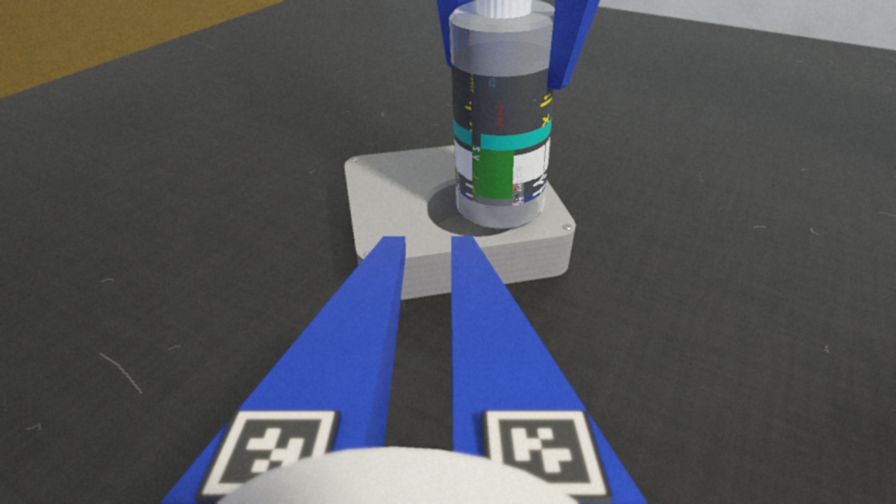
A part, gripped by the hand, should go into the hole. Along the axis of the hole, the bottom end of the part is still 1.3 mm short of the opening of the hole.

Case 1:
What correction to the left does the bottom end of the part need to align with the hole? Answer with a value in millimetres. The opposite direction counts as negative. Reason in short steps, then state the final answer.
Lower end at (500, 205), hole at (475, 204)
Gap along the axis ≈ 1.3 mm
Pushed straight in, it lands at (499, 207)
Its miss has a component of 24.8 px to the right
Scale that way ≈ 1.93 px/mm
Offset = 24.8 / 1.93 = 12.8 mm
Answer: 12.8

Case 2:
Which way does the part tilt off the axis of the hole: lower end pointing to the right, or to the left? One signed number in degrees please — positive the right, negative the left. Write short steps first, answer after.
Lower end at (500, 205)
50 mm back along its center line: (501, 114)
If it were straight, that would be at (506, 115)
The difference has a component of 4.6 px to the left
At about 2.19 px/mm, that's 4.6 / 2.19 = 2.1 mm
Its rear end leans asin(2.1 / 50) = 2° that way, so its lower end points to the right
Answer: 2

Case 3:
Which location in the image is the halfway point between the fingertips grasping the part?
(504, 77)

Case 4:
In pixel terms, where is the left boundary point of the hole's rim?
(427, 202)

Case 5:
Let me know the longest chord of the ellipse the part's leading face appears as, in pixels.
79 px

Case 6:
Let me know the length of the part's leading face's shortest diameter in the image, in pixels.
43 px

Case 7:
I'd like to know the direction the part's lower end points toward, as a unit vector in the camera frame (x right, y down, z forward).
[0.04, 0.79, 0.62]

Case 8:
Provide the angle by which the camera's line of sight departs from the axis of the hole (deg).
55°

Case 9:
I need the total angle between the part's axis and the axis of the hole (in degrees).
3°
